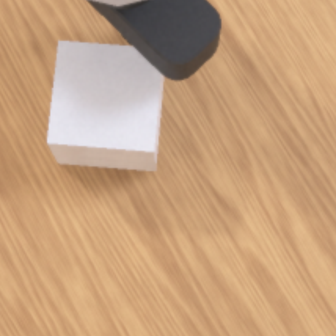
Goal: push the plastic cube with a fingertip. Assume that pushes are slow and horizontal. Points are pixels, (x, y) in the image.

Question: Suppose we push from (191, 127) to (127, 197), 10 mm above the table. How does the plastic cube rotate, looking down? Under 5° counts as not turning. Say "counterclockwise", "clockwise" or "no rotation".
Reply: clockwise
